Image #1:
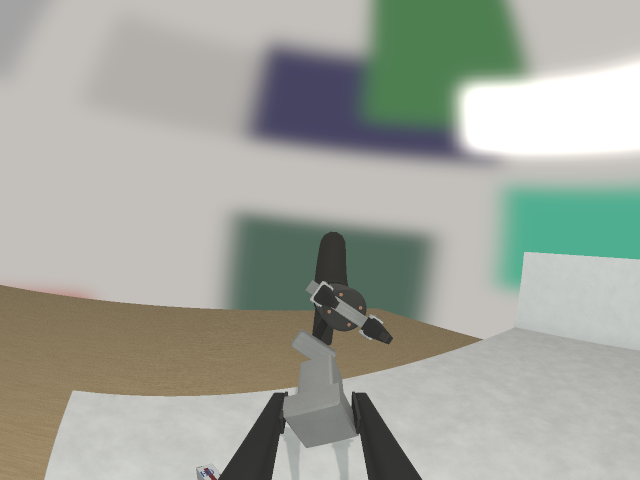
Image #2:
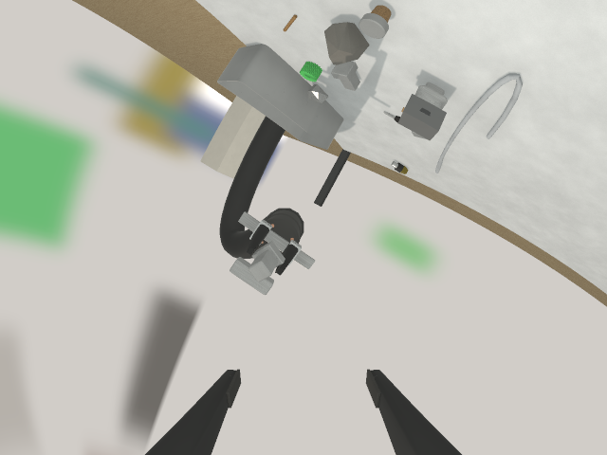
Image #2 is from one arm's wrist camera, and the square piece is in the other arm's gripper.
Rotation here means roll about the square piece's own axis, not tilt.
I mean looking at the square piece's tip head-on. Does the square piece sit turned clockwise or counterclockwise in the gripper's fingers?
clockwise

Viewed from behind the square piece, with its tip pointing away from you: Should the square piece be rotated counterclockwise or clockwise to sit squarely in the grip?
clockwise
